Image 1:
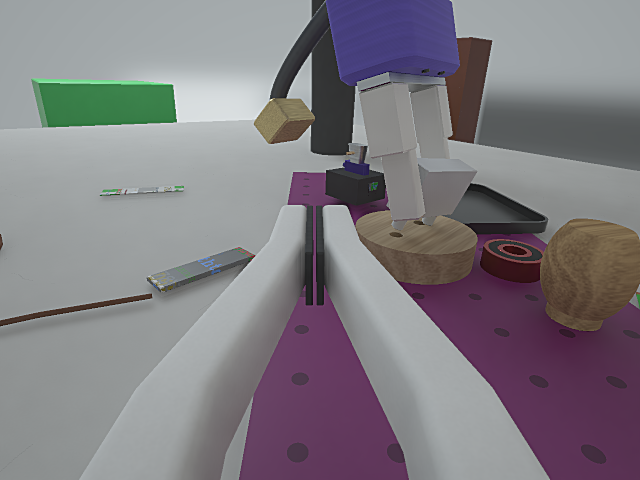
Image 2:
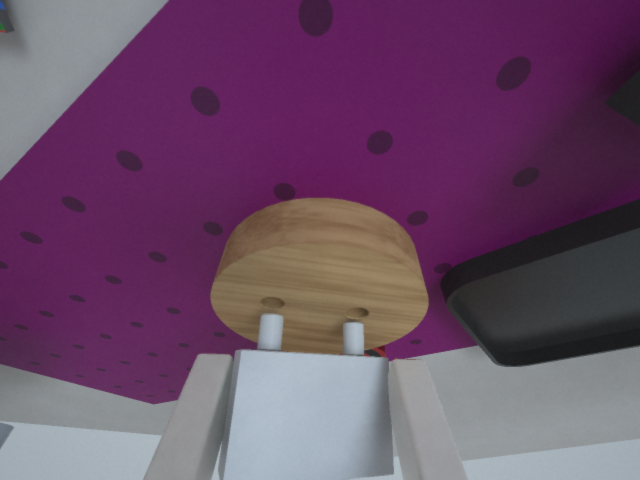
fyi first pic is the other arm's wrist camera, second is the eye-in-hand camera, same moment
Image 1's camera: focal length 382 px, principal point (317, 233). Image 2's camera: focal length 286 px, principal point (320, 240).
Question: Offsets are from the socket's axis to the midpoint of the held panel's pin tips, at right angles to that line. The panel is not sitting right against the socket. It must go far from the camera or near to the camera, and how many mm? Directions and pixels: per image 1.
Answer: Far from the camera, by 0.9 mm.
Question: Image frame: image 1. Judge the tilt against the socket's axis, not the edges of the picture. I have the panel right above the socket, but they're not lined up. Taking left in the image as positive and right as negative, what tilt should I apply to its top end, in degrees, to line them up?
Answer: 18.6°
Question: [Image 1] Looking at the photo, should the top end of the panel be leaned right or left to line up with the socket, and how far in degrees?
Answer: Left, 18.6°
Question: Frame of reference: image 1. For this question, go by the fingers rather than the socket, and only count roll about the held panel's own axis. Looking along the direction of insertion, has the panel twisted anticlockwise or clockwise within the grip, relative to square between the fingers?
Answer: clockwise
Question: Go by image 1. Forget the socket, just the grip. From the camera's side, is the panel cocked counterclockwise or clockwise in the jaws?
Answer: clockwise
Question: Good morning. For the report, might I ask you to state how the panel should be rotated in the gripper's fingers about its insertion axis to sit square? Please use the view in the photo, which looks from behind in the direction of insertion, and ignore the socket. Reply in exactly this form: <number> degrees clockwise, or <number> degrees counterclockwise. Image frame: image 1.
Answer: 20.4 degrees counterclockwise
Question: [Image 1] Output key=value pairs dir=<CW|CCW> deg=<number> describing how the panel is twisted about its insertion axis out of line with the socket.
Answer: dir=CW deg=11.6
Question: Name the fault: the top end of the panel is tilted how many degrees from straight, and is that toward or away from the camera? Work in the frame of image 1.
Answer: 6.5 degrees toward the camera
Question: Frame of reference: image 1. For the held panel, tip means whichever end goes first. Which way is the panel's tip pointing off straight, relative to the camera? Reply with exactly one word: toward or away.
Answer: away
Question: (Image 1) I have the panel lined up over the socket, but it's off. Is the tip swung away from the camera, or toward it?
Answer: Away from the camera.
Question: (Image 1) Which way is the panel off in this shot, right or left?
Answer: It's off to the right.
